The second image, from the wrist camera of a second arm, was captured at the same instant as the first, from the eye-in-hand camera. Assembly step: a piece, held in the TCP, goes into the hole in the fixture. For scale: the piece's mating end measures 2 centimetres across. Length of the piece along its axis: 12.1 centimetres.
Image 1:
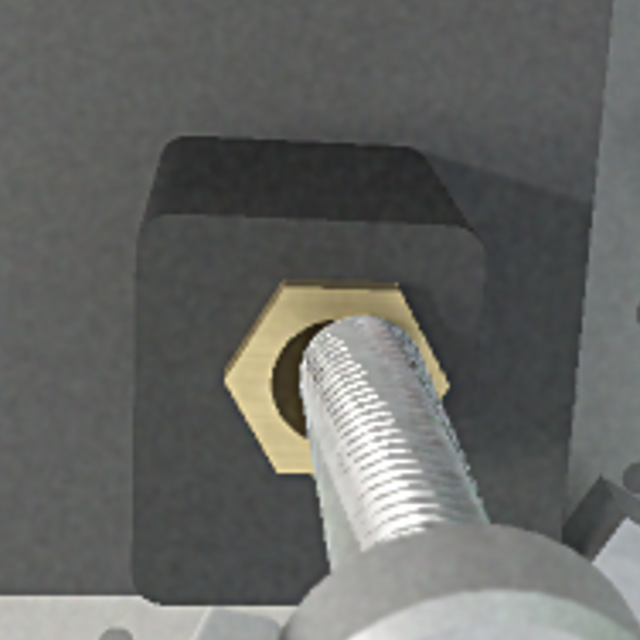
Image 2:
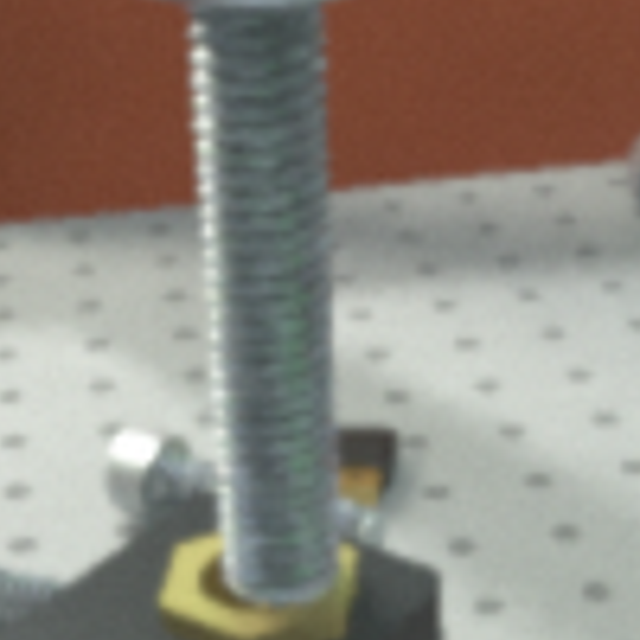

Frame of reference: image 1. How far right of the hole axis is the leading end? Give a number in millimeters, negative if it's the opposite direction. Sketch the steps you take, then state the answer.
Leading end at (361, 372), hole at (337, 383)
Gap along the axis ≈ 0.3 mm
Pushed straight in, it lands at (360, 371)
Its miss has a component of 24.9 px right
Scale that way ≈ 6.28 px/mm
Offset = 24.9 / 6.28 = 4.0 mm
So: +4.0

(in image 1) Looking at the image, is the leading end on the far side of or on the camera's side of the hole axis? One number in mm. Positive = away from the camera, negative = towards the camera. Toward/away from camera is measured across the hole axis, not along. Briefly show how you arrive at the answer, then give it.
Image 1: leading end at (361, 372), hole at (337, 383)
Image 2: leading end at (283, 575), hole at (259, 576)
Let g be the gap along the axis, d the offset away from image 1's camera, and s the offset to the right in image 1
s ≈ 4.0 mm
In image 1 it looks -1.1 mm out along the axis: 0.32 g + 0.95 d - 0.02 s = -1.1
In image 2 it looks -0.1 mm out along the axis: 0.83 g - 0.5 d - 0.24 s = -0.1
Solving: g = 0.3 mm, d = -1.2 mm
So: -1.2
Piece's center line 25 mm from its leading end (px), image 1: (376, 425)
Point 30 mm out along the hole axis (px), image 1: (350, 449)
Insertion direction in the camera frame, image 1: [-0.14, -0.29, 0.95]
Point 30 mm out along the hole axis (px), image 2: (248, 422)
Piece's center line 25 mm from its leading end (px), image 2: (277, 449)
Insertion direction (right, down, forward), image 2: [0.02, 0.85, 0.53]
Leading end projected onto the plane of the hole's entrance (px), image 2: (283, 577)
